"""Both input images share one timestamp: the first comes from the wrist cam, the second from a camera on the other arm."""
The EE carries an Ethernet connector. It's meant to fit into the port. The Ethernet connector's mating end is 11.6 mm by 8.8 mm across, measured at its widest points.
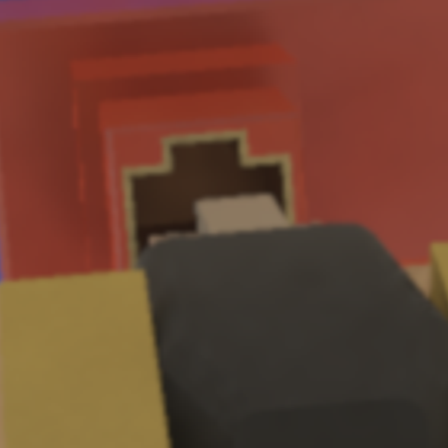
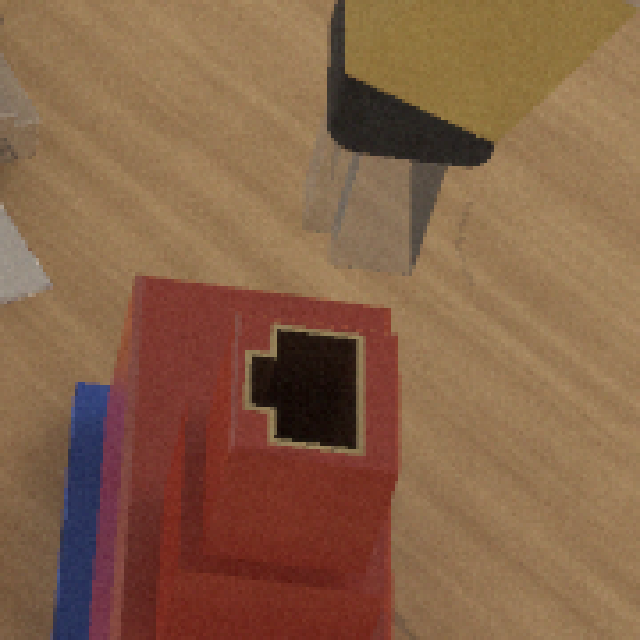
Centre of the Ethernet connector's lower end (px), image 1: (238, 276)
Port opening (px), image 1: (209, 212)
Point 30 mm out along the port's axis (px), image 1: (249, 298)
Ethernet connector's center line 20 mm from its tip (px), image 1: (272, 349)
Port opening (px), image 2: (316, 388)
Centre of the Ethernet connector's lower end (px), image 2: (369, 218)
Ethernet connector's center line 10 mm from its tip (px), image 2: (394, 136)
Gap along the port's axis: 22.9 mm
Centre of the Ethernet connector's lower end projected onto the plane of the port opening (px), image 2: (317, 388)
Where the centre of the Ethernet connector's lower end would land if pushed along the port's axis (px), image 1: (209, 213)
